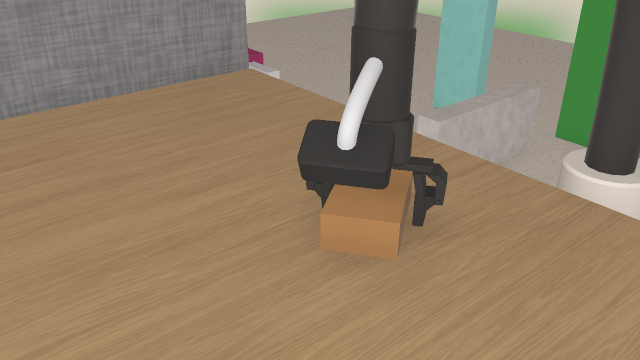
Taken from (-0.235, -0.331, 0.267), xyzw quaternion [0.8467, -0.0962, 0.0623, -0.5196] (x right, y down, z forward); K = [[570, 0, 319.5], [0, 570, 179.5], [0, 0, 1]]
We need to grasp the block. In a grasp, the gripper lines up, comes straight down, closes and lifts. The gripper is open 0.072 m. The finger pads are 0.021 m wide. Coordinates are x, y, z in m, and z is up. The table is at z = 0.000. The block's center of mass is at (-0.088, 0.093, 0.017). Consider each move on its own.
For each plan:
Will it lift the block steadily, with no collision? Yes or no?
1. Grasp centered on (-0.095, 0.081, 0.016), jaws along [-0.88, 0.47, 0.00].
Yes
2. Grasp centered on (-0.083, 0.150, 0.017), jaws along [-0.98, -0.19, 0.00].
No
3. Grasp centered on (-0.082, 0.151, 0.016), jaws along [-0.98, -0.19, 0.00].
No
